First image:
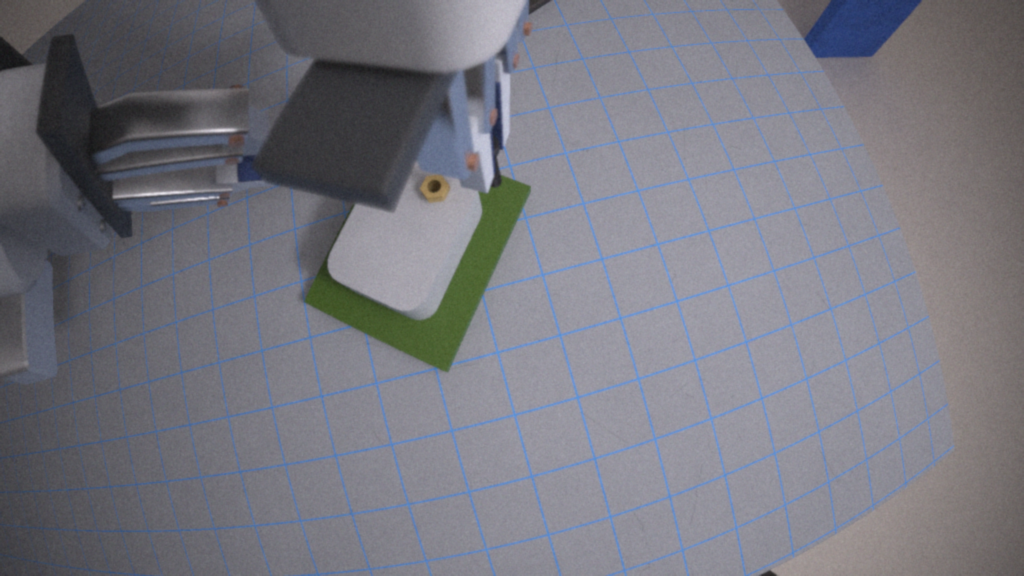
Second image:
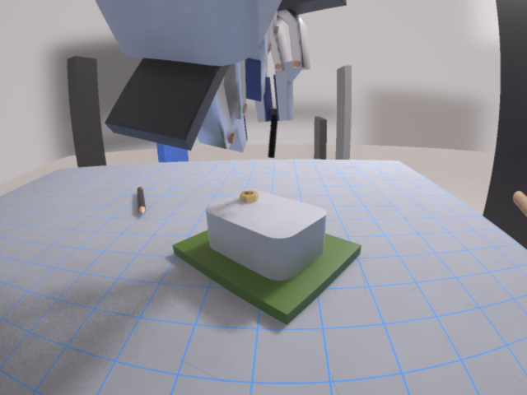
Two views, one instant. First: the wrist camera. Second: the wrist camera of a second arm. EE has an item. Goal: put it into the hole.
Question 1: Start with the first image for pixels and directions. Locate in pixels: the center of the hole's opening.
(434, 186)
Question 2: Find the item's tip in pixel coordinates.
(494, 181)
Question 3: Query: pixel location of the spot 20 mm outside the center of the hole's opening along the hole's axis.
(425, 166)
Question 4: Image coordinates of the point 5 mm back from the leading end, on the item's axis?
(493, 177)
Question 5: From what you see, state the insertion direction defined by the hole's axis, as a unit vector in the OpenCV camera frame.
[0.02, 0.21, 0.98]
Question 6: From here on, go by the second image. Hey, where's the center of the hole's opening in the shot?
(248, 193)
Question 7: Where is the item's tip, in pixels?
(271, 157)
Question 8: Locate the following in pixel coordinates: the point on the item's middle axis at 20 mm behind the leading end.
(273, 132)
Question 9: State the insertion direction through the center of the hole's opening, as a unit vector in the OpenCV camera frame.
[0.02, 0.94, 0.34]
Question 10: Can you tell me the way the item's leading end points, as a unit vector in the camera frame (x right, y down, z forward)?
[-0.08, 0.92, 0.39]
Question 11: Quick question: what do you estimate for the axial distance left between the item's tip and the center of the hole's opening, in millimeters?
21.0
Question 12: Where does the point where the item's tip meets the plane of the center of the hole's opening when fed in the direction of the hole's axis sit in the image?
(271, 182)
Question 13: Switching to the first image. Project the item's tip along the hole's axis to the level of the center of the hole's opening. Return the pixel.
(497, 201)
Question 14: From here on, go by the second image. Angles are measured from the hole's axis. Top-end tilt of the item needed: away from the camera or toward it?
The top end needs tilting 3.4° away from the camera.
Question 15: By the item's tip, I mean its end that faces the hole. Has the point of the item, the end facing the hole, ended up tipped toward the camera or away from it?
Away from it
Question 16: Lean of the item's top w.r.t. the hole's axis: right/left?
right
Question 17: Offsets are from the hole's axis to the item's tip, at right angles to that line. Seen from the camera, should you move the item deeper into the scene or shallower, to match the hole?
Shallower
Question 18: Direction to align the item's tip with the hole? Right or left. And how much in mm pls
17.8 mm left
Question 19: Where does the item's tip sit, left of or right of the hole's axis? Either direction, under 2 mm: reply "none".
right
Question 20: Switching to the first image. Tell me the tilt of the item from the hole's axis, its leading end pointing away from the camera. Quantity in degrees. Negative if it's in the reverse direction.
5.8
